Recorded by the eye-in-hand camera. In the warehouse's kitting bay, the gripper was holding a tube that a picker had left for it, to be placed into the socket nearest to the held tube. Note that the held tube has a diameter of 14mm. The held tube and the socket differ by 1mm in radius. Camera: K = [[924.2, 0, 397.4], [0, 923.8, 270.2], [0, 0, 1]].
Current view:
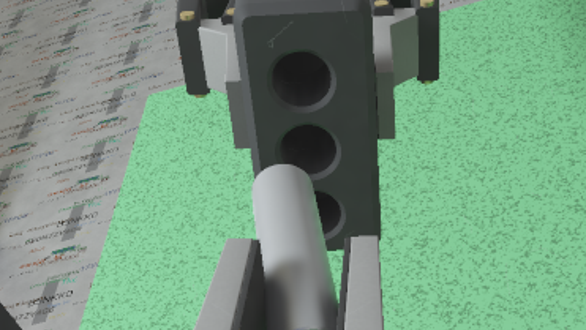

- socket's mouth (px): [301, 81]
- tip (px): [282, 191]
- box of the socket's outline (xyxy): [271, 53, 331, 108]
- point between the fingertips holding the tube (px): [307, 284]
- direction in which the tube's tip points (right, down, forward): [-0.18, -0.58, 0.80]
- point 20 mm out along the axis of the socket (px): [301, 115]
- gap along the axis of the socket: 49.4 mm
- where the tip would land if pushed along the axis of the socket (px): [285, 95]

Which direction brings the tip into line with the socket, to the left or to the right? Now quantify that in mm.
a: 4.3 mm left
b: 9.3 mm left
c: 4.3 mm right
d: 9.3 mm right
c

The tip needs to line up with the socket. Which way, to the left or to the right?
right

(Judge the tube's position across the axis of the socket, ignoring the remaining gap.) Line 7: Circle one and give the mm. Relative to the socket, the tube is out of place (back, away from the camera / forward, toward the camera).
Back, away from the camera, 4.3 mm

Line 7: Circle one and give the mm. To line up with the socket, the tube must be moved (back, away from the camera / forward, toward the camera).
Forward, toward the camera, 4.3 mm
